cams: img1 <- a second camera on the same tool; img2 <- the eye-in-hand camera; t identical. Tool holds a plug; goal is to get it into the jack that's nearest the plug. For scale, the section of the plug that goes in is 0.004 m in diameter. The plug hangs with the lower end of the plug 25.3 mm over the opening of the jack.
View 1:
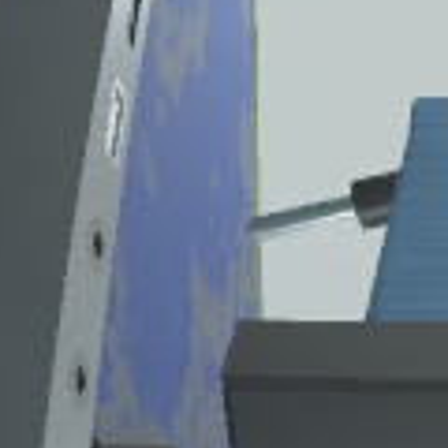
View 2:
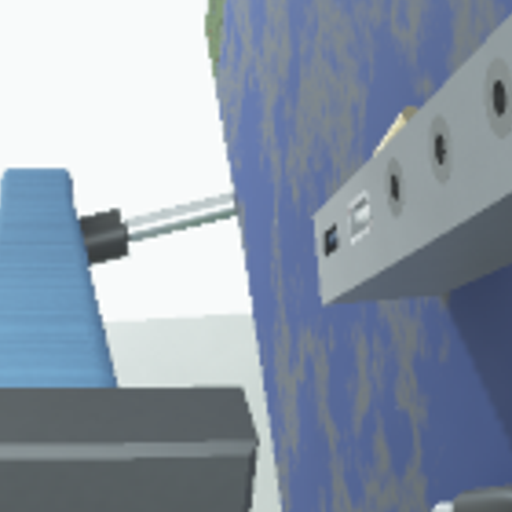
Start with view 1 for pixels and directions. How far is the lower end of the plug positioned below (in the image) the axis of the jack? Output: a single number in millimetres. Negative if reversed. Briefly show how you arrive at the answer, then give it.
Leading end at (250,231), jack at (97,243)
Gap along the axis ≈ 25.3 mm
Pushed straight in, it lands at (97,235)
Its miss has a component of 8.8 px toward the top of the picture
Scale that way ≈ 6.19 px/mm
Offset = 8.8 / 6.19 = 1.4 mm
So: -1.4
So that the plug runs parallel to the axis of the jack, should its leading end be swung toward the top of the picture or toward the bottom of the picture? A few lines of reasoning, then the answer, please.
Leading end at (250,231)
20 mm back along its center line: (371,202)
If it were straight, that would be at (376,226)
The difference has a component of 23.6 px toward the top of the picture
At about 6.44 px/mm, that's 23.6 / 6.44 = 3.7 mm
Its rear end leans asin(3.7 / 20) = 11° that way, so its leading end points toward the bottom of the picture
So: Up
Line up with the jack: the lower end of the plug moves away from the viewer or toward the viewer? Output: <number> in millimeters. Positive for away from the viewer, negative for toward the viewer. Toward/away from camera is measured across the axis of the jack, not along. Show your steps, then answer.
View 1: leading end at (250,231), jack at (97,243)
View 2: leading end at (237,203), jack at (394,187)
Let g be the gap along the axis, d the offset away from view 1's camera, and s the offset downward in view 1
s ≈ -1.4 mm
In view 1 it looks 24.0 mm out along the axis: 0.95 g + 0.32 d = 24.0
In view 2 it looks 0.8 mm across the axis (down is positive): -0.76 d - 0.65 s = 0.8
Solving: g = 25.2 mm, d = 0.1 mm
So: -0.1
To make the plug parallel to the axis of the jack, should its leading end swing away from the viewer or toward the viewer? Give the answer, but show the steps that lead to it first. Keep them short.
If it were straight, the plug would be seen about 79° from end-on
It's seen about 74° from end-on
Its rear end leans 79 - 74 = 5° toward the viewer, so its leading end points away from the viewer
So: Toward
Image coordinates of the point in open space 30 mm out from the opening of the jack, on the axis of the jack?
(279,239)
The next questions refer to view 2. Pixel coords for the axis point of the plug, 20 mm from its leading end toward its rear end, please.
(112,234)
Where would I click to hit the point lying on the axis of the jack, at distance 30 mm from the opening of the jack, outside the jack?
(208,199)
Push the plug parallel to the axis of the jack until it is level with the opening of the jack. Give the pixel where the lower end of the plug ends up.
(393,192)
